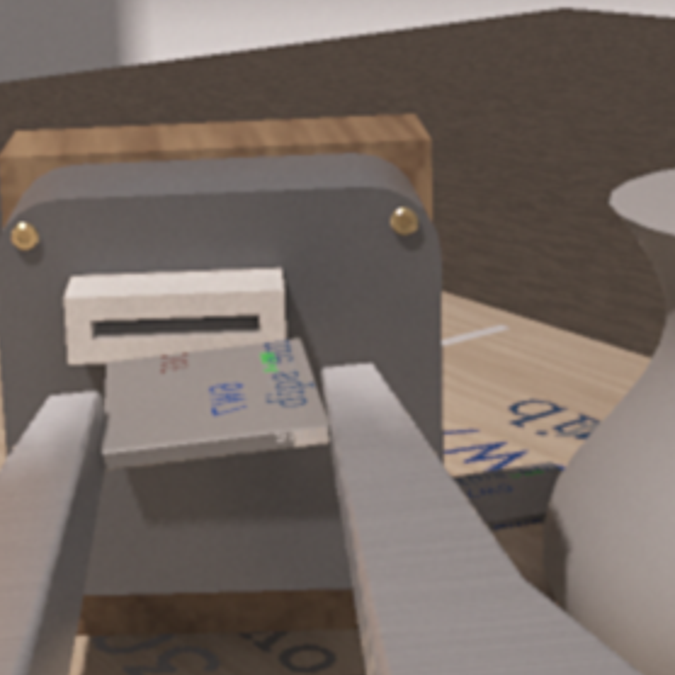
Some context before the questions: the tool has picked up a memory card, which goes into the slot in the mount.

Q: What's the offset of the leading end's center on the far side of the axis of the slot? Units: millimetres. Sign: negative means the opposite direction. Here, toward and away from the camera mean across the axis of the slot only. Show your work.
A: Leading end at (204, 357), slot at (175, 327)
Gap along the axis ≈ 35.9 mm
Pushed straight in, it lands at (207, 279)
Its miss has a component of 50.0 px toward the camera
Scale that way ≈ 6.58 px/mm
Offset = 50.0 / 6.58 = 7.6 mm
Answer: -7.6
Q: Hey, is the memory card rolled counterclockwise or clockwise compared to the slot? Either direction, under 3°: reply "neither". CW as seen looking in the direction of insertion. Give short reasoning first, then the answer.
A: Across its leading end, its midline runs from (108, 369) to (300, 346)
Matched to the slot, that would run from (107, 362) to (301, 352)
So it's rolled about 4° counterclockwise
Answer: counterclockwise
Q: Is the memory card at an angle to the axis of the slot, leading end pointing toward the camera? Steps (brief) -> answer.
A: Leading end at (204, 357)
30 mm back along its center line: (215, 441)
If it were straight, that would be at (200, 447)
The difference has a component of 7.0 px toward the camera
At about 8.88 px/mm, that's 7.0 / 8.88 = 0.8 mm
Its rear end leans asin(0.8 / 30) = 2° that way, so its leading end points away from the camera
Answer: no
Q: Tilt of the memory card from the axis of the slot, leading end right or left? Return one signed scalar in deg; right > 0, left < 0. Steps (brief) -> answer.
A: Leading end at (204, 357)
30 mm back along its center line: (215, 441)
If it were straight, that would be at (200, 447)
The difference has a component of 14.5 px right
At about 9.44 px/mm, that's 14.5 / 9.44 = 1.5 mm
Its rear end leans asin(1.5 / 30) = 3° that way, so its leading end points left
Answer: -3
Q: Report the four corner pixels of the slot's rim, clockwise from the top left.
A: (89, 320), (260, 314), (260, 334), (91, 340)
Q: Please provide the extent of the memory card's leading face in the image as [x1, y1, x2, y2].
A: [107, 338, 301, 377]
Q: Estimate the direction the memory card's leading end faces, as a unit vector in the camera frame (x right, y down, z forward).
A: [-0.01, -0.19, 0.98]
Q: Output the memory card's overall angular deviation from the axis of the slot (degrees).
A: 3°
